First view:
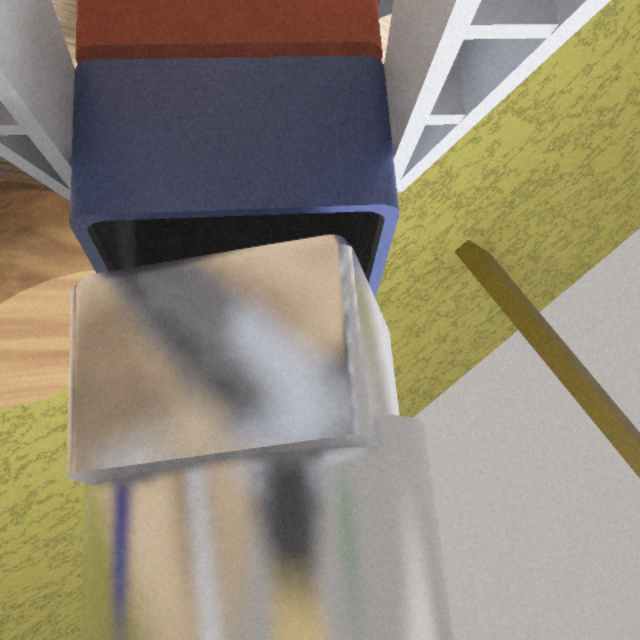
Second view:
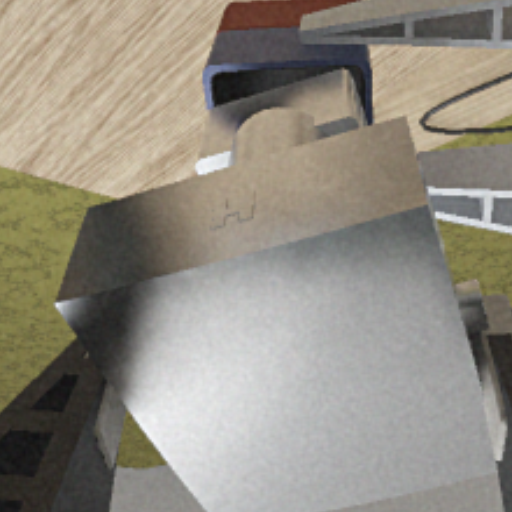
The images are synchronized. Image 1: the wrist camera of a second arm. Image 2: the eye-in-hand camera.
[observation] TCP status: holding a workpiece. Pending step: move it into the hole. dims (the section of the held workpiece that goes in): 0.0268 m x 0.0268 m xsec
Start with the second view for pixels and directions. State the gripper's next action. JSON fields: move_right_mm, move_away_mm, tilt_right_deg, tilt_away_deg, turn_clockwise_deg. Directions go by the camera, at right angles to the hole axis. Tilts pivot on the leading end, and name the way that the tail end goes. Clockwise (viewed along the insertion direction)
{"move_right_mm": -1.6, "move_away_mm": 0.1, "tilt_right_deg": -2, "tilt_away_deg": -1, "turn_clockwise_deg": 14}

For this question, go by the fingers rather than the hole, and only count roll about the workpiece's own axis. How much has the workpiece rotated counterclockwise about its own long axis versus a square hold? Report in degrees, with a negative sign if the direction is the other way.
15.6

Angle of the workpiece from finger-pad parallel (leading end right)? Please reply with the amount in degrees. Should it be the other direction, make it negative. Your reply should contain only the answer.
-1.5
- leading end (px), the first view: (247, 302)
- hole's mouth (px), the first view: (244, 271)
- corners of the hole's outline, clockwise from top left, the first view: (88, 223), (382, 212), (359, 307), (136, 318)
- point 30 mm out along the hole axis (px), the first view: (255, 559)
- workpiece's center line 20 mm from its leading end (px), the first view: (257, 494)
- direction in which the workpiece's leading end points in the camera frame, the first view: [-0.10, -0.93, 0.36]
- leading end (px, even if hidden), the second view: (299, 147)
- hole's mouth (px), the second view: (291, 136)
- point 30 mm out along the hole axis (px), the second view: (283, 230)
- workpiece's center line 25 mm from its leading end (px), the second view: (300, 229)
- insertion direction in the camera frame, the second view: [-0.03, -0.50, 0.86]
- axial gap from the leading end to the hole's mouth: 4.2 mm
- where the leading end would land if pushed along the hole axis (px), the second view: (300, 136)
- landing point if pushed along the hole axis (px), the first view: (245, 266)
